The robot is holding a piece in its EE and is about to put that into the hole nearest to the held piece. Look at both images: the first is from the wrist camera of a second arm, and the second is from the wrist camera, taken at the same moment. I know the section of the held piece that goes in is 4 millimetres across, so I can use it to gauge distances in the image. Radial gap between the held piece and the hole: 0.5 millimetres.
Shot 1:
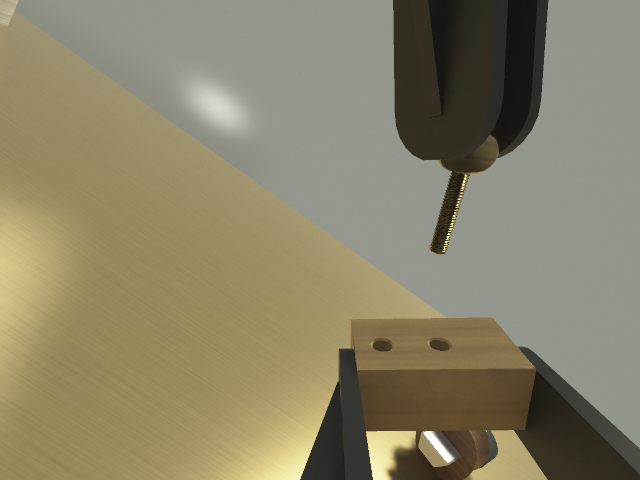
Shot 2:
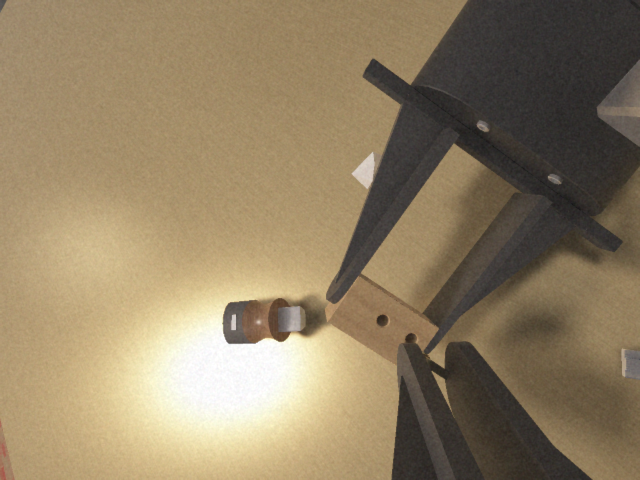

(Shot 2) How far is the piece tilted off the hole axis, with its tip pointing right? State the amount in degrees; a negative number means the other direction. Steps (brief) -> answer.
Tip at [405, 348]
20 mm back along its center line: [424, 360]
If it were straight, that would be at [424, 375]
The difference has a component of 0.3 px left
At about 3.36 px/mm, that's 0.3 / 3.36 = 0.1 mm
Its rear end leans asin(0.1 / 20) = 0° that way
So: 0
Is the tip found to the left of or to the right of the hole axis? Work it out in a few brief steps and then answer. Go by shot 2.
Tip at [405, 348], hole at [382, 320]
Gap along the axis ≈ 25.7 mm
Pushed straight in, it lands at [388, 323]
Its miss has a component of 5.7 px right
Scale that way ≈ 2.38 px/mm
Offset = 5.7 / 2.38 = 2.4 mm
So: Right
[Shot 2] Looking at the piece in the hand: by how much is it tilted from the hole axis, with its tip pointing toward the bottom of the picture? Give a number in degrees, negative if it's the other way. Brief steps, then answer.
Tip at [405, 348]
20 mm back along its center line: [424, 360]
If it were straight, that would be at [424, 375]
The difference has a component of 14.0 px toward the top of the picture
At about 3.26 px/mm, that's 14.0 / 3.26 = 4.3 mm
Its rear end leans asin(4.3 / 20) = 12° that way, so its tip points toward the bottom of the picture
So: 12
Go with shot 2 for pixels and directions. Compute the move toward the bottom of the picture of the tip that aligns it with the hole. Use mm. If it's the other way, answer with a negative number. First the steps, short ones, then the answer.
Tip at [405, 348], hole at [382, 320]
Gap along the axis ≈ 25.7 mm
Pushed straight in, it lands at [388, 323]
Its miss has a component of 2.6 px toward the bottom of the picture
Scale that way ≈ 2.33 px/mm
Offset = 2.6 / 2.33 = 1.1 mm
So: -1.1
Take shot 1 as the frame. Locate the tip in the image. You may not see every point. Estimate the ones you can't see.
[437, 250]
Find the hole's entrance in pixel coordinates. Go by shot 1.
[439, 343]
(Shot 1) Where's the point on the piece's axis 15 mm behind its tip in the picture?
[455, 191]
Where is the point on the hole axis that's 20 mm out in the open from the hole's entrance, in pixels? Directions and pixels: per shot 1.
[446, 272]
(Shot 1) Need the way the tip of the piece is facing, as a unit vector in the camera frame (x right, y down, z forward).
[-0.10, 0.88, 0.47]
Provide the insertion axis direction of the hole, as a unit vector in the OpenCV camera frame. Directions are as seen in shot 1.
[0.02, 0.95, 0.31]
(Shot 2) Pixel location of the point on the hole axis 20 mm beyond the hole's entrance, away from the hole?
[394, 338]
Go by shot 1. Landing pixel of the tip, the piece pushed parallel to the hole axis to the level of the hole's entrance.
[429, 345]
